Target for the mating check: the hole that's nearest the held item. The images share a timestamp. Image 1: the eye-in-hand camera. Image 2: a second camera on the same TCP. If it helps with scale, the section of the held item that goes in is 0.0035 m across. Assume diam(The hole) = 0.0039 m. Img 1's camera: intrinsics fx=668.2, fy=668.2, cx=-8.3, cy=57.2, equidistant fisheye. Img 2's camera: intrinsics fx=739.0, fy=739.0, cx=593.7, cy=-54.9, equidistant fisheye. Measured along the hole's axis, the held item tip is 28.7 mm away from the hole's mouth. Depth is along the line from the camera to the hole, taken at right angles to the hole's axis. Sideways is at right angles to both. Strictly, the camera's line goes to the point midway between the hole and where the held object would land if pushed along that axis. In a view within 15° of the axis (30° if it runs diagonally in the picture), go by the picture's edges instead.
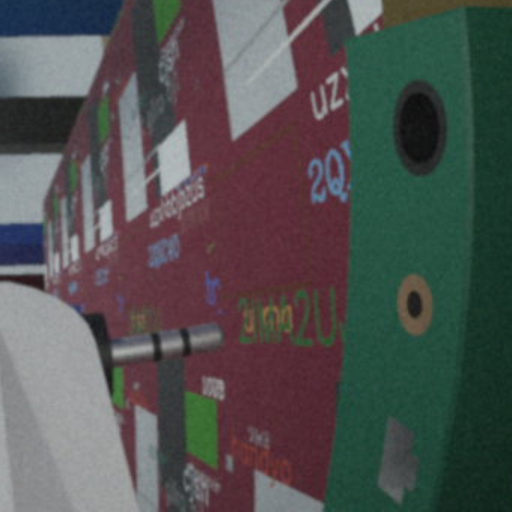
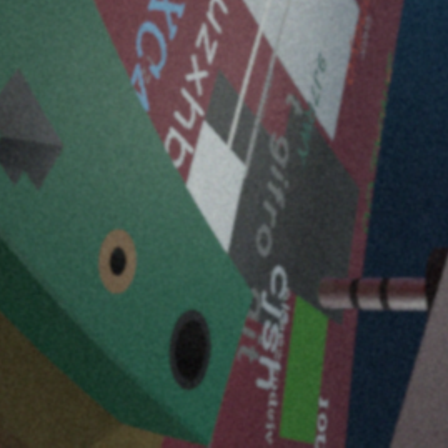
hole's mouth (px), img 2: (117, 261)
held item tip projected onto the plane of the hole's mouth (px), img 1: (414, 304)
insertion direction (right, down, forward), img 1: [1.00, -0.02, 0.01]
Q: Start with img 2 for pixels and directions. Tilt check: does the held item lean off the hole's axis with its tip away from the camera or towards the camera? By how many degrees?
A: away, 3.7°
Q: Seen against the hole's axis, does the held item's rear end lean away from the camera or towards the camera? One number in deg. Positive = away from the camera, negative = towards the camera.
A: -3.7
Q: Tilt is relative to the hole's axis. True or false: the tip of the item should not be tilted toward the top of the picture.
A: False
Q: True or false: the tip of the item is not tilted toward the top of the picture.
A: True
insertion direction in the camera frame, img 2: [-1.00, 0.01, 0.00]
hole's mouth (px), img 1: (414, 304)
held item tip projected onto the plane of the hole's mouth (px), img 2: (117, 261)
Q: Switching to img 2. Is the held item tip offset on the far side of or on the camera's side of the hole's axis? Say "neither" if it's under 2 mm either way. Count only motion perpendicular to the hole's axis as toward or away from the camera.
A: neither
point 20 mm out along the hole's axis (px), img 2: (253, 284)
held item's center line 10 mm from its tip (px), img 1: (139, 349)
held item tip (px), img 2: (321, 292)
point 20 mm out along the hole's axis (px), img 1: (285, 327)
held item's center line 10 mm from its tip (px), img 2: (403, 293)
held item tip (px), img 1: (220, 335)
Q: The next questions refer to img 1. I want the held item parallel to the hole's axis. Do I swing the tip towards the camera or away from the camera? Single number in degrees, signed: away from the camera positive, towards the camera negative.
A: 2.9
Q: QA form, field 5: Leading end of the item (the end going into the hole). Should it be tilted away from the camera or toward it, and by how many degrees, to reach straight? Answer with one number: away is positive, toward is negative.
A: 2.9°
